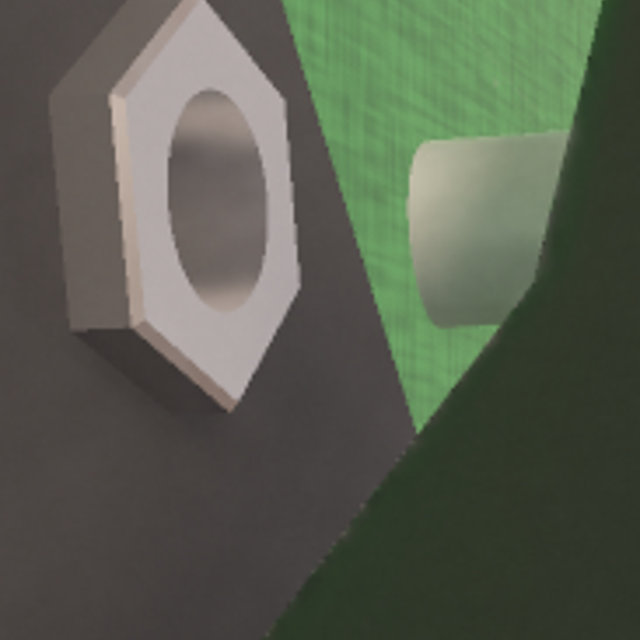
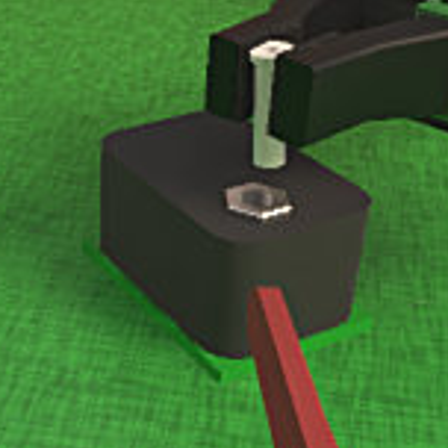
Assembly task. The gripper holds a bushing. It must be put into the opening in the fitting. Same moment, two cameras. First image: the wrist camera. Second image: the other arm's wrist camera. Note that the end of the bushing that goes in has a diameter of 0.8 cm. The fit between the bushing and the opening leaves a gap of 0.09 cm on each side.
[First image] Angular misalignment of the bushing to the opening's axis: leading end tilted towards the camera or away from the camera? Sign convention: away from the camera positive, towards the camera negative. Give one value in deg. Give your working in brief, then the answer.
If it were straight, the bushing would be seen about 71° from end-on
It's seen about 75° from end-on
Its back end leans 75 - 71 = 4° away from the camera, so its leading end points towards the camera
Answer: -4
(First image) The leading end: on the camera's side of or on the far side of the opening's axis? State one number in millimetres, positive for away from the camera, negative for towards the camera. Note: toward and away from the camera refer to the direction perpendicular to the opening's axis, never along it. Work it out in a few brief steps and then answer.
The first image: leading end at (435, 235), opening at (220, 201)
The second image: leading end at (268, 160), opening at (257, 198)
Let g be the gap along the axis, d the offset away from the first image's camera, and s the offset downward in the first image
s ≈ 2.0 mm
In the first image it looks 8.4 mm out along the axis: 0.91 g + 0.42 d = 8.4
In the second image it looks 1.9 mm across the axis (right is positive): -0.99 d - 0.15 s = 1.9
Solving: g = 10.3 mm, d = -2.2 mm
Answer: -2.2
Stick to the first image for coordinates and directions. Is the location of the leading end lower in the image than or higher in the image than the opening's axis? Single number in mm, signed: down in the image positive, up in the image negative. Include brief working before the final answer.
Leading end at (435, 235), opening at (220, 201)
Gap along the axis ≈ 10.3 mm
Pushed straight in, it lands at (200, 247)
Its miss has a component of 45.3 px down in the image
Scale that way ≈ 23.22 px/mm
Offset = 45.3 / 23.22 = 2.0 mm
Answer: 2.0
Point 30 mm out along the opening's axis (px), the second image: (268, 93)
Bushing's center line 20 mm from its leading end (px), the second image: (270, 90)
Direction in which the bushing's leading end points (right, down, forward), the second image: [0.09, 0.85, 0.52]
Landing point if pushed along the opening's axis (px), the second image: (264, 195)
